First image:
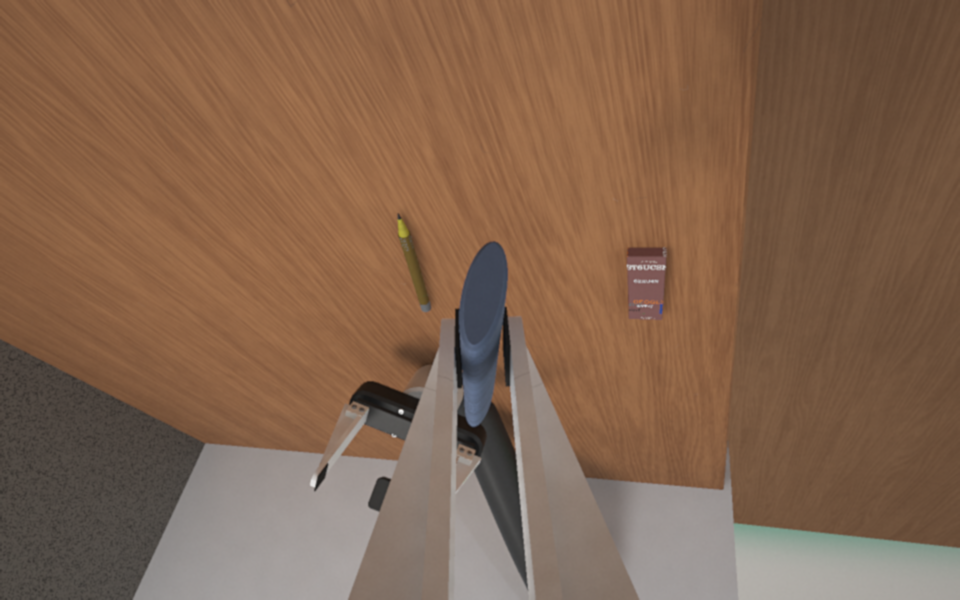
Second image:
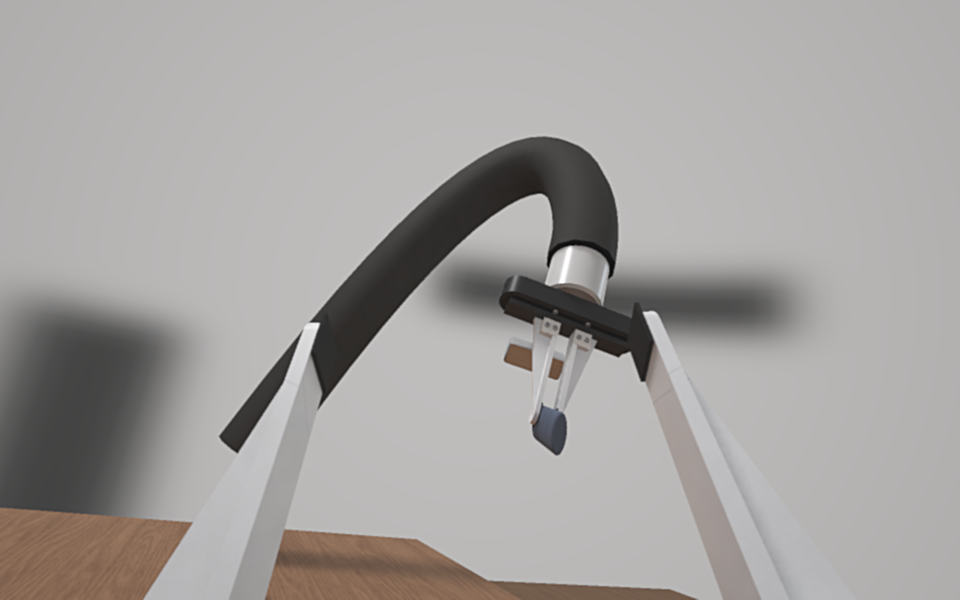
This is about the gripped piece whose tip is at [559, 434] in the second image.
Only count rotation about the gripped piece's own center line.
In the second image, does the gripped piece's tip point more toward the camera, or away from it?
toward

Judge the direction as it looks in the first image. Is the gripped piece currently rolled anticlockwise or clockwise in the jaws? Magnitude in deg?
clockwise, 12 degrees
